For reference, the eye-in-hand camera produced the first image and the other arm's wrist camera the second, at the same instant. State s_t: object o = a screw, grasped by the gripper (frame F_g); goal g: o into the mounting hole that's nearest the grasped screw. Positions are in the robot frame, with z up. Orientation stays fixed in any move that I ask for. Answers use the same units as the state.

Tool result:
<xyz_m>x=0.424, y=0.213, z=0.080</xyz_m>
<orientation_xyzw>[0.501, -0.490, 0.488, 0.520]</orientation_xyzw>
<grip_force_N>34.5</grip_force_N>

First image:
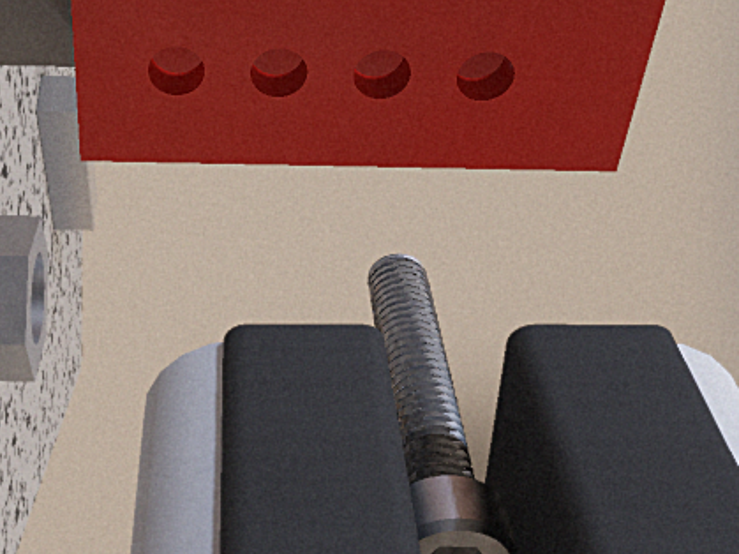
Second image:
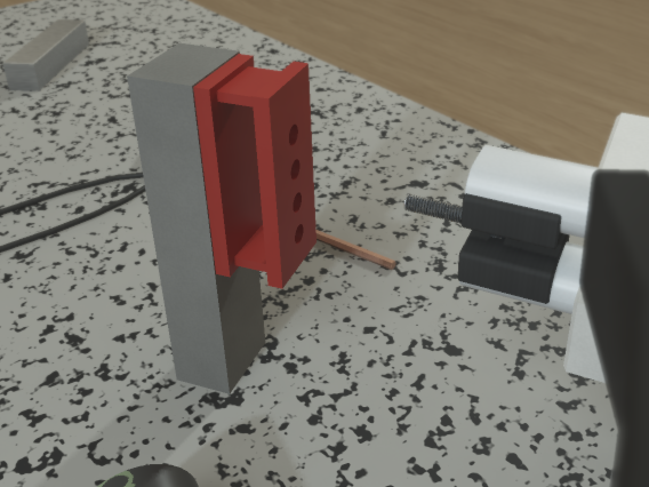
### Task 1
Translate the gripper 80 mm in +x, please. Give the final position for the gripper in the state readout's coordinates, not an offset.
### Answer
x=0.504, y=0.213, z=0.080
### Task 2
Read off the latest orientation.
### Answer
[0.501, -0.490, 0.488, 0.520]
